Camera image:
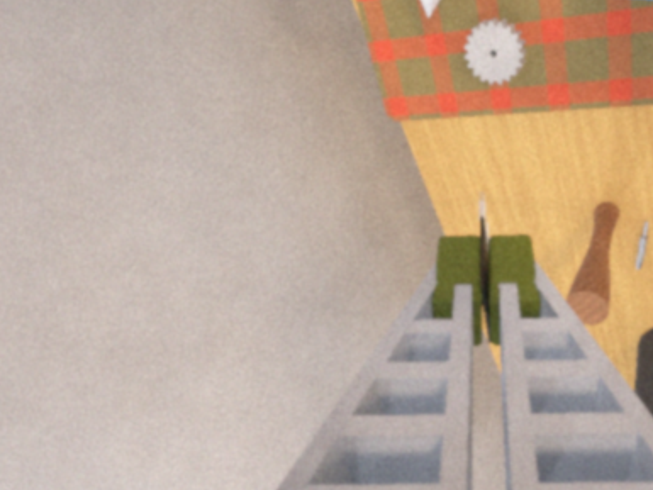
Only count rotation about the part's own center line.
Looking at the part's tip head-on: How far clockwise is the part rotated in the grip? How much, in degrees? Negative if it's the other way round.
5.5
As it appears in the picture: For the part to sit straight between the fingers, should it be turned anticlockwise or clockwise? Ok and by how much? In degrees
5.5° clockwise
